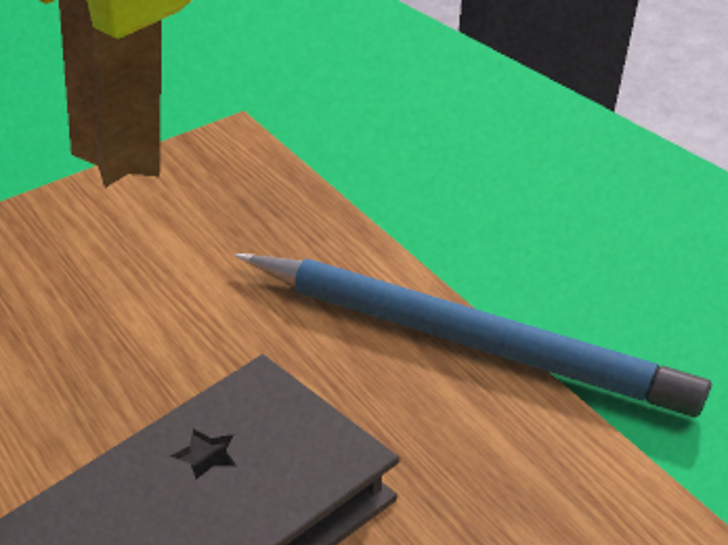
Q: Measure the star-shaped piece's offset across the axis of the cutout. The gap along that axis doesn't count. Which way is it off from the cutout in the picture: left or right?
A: Left

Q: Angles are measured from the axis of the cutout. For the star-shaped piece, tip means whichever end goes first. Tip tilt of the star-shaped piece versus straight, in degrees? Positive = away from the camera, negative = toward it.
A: +11°

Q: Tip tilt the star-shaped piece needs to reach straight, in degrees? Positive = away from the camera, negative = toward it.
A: -11°

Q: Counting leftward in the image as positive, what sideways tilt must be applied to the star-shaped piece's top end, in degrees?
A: 7°

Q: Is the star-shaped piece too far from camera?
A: No
